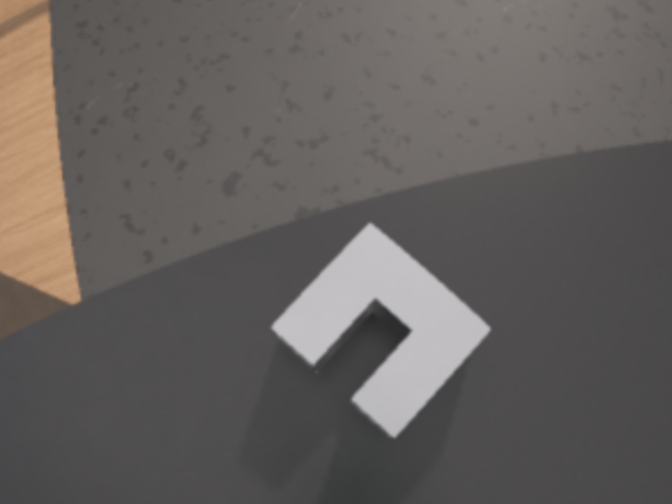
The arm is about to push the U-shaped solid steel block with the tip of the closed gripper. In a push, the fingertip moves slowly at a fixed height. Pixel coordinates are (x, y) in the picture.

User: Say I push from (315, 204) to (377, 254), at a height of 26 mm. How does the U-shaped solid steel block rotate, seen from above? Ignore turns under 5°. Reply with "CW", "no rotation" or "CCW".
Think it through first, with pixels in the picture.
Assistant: In the picture, it goes mostly right.
The center of mass is at (384, 328). Projected to the push's height, it's at (386, 324).
The push's line passes above the center of mass.
Pushing right, above the center of mass, turns it clockwise.
Answer: CW
